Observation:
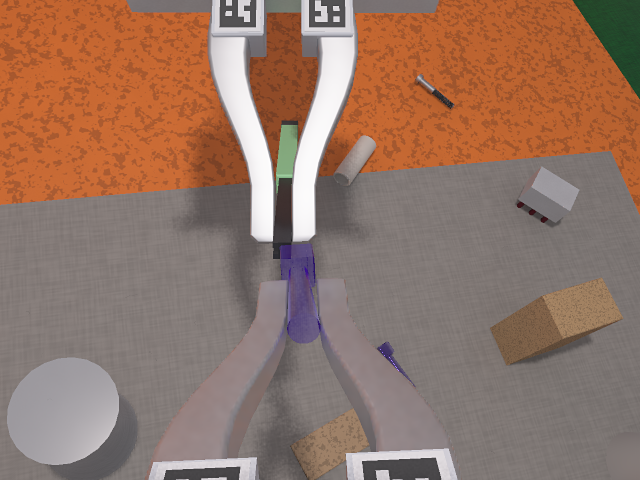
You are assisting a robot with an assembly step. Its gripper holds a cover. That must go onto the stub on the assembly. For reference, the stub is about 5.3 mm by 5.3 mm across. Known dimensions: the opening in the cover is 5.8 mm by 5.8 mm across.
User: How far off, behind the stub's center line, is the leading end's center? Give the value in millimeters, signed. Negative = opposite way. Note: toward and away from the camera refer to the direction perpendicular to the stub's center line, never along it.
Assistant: 2
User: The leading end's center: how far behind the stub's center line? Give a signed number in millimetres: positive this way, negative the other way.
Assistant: 2
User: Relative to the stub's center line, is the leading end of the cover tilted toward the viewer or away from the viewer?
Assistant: Away
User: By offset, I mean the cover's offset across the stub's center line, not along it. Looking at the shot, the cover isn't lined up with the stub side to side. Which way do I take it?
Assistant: Left
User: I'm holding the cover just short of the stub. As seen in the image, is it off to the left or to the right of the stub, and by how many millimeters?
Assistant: To the right, 4 mm
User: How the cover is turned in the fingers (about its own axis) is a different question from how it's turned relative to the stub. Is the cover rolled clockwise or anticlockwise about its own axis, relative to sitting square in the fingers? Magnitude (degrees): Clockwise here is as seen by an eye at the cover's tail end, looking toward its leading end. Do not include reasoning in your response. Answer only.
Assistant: 0°
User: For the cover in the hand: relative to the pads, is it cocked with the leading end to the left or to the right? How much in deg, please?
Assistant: 3° left
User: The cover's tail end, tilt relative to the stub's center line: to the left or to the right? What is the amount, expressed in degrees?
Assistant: 3° right
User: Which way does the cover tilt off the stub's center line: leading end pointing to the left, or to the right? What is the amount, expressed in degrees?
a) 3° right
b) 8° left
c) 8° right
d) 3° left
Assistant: d
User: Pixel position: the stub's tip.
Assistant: [281, 250]
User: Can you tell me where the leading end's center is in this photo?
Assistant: [296, 258]
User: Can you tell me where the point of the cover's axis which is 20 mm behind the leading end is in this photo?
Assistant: [300, 291]
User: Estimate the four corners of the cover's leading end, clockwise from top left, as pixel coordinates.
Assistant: [279, 245], [312, 243], [313, 272], [281, 274]
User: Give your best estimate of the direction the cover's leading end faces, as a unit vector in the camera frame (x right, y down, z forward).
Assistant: [-0.08, -0.40, 0.91]
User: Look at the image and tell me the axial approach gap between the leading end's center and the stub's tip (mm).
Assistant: 2
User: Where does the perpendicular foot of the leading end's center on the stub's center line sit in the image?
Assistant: [281, 253]
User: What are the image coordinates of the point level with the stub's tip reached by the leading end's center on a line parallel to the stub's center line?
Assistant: [296, 256]
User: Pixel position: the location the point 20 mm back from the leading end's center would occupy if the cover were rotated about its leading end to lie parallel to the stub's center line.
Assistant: [296, 294]
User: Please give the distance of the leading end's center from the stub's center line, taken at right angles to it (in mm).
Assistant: 5
